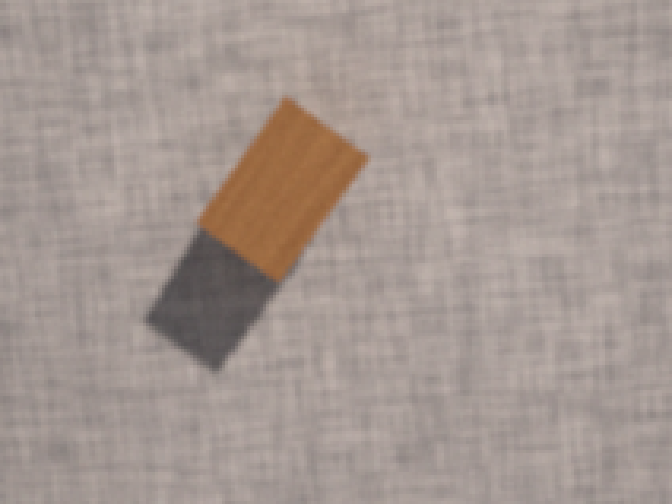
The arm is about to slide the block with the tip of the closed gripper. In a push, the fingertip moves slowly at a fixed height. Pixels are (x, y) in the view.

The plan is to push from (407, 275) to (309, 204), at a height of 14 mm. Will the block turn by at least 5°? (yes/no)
no

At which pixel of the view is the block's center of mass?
(283, 187)

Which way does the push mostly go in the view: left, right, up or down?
left
